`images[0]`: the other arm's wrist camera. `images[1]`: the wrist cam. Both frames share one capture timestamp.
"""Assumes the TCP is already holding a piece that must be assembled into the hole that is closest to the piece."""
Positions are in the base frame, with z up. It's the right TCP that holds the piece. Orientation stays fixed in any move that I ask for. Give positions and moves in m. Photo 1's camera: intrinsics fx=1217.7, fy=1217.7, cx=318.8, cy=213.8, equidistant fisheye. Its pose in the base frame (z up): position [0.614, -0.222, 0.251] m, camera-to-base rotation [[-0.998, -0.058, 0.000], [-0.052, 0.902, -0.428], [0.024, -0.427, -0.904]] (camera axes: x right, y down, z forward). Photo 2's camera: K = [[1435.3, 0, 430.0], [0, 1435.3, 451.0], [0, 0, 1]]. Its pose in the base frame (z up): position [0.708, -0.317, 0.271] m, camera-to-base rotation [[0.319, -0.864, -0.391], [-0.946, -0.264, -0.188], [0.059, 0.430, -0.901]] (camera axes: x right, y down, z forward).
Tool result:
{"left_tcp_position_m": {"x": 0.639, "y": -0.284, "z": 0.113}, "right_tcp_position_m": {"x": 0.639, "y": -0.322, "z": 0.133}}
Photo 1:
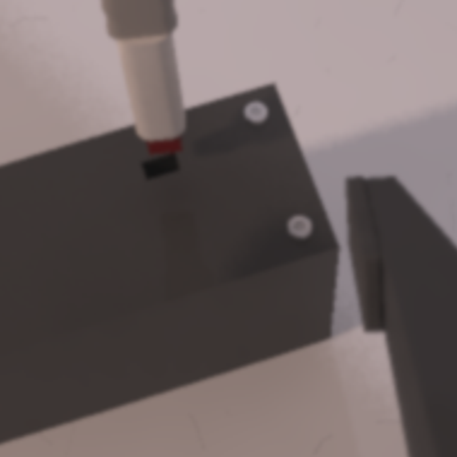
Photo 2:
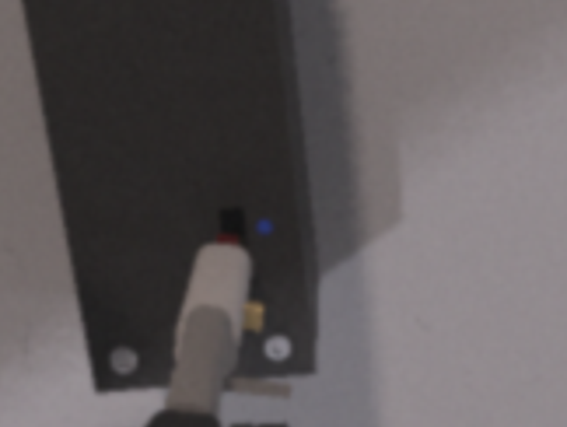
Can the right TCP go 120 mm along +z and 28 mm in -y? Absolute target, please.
{"x": 0.639, "y": -0.350, "z": 0.253}

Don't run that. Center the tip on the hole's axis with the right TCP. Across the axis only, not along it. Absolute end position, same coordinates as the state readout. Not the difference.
{"x": 0.640, "y": -0.322, "z": 0.133}
